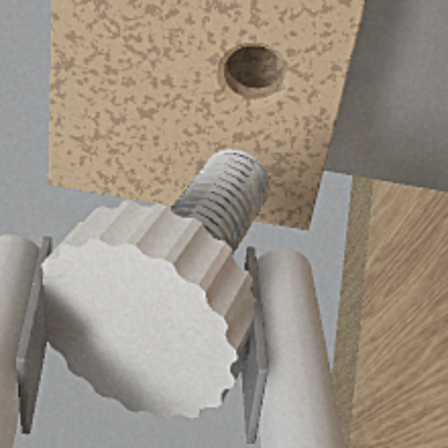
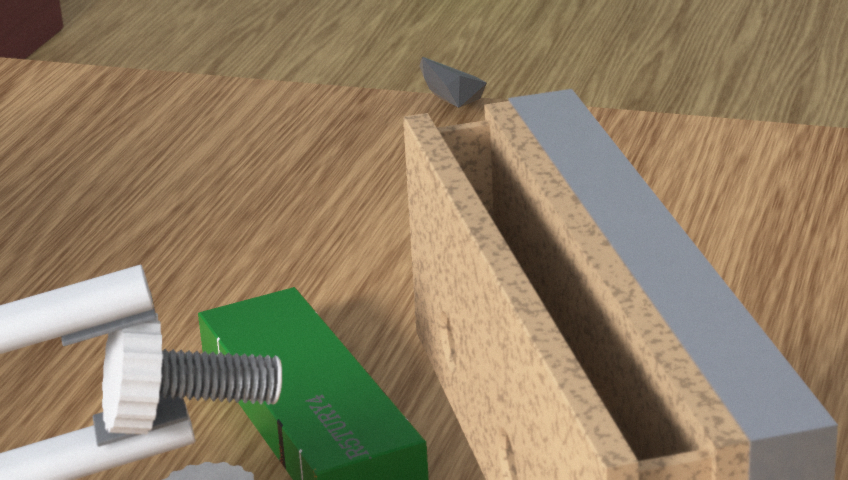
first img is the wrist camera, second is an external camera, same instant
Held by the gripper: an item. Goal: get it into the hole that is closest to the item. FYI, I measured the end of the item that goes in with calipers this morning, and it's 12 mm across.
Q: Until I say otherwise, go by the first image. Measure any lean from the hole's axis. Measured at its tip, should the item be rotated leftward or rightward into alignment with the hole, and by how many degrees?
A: Leftward, 15°

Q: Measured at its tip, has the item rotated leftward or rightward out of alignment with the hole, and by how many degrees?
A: Rightward, 15°

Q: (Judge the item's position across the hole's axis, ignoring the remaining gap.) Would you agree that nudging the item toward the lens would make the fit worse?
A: Yes
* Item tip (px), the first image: [238, 178]
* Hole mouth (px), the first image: [253, 75]
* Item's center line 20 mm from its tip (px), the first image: [190, 247]
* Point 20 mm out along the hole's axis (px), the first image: [245, 124]
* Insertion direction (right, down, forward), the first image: [0.15, -0.53, 0.83]
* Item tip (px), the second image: [276, 380]
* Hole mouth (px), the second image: [448, 342]
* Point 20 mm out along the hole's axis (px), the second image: [368, 355]
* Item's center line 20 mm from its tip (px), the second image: [194, 375]
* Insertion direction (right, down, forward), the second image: [0.97, -0.15, 0.18]
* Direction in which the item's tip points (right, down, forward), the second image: [0.95, 0.08, 0.31]
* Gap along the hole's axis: 44 mm
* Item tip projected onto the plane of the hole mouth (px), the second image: [451, 350]
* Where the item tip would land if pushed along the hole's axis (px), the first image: [257, 60]

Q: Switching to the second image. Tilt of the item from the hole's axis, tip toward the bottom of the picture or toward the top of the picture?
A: Down
